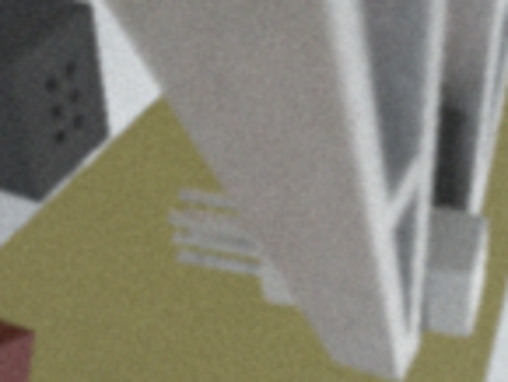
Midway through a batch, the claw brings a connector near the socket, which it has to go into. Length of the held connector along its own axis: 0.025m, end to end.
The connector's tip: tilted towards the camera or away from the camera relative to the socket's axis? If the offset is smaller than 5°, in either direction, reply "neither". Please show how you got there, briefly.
If it were straight, the connector would be seen about 65° from end-on
It's seen about 72° from end-on
Its rear end leans 72 - 65 = 7° away from the camera, so its tip points towards the camera
Answer: Towards
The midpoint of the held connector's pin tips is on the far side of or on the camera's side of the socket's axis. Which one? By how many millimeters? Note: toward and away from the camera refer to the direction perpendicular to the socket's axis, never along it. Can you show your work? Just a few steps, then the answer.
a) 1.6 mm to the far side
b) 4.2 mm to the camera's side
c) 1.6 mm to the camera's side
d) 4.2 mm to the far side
Tip at (179, 225), socket at (66, 103)
Gap along the axis ≈ 10.6 mm
Pushed straight in, it lands at (68, 191)
Its miss has a component of 27.4 px away from the camera
Scale that way ≈ 6.48 px/mm
Offset = 27.4 / 6.48 = 4.2 mm
Answer: d
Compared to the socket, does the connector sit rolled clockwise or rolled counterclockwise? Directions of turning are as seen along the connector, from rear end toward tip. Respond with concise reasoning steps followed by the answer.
Across its tip, its midline runs from (173, 240) to (185, 210)
Matched to the socket, that would run from (172, 237) to (186, 213)
So it's rolled about 12° counterclockwise
Answer: Counterclockwise
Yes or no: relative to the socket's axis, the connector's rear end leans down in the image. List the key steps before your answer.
Tip at (179, 225)
20 mm back along its center line: (414, 266)
If it were straight, that would be at (402, 292)
The difference has a component of 28.4 px up in the image
At about 12.35 px/mm, that's 28.4 / 12.35 = 2.3 mm
Its rear end leans asin(2.3 / 20) = 7° that way, so its tip points down in the image
Answer: No
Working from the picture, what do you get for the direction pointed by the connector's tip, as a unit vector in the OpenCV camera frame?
[-0.98, -0.17, 0.09]
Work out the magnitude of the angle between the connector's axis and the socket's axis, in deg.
10
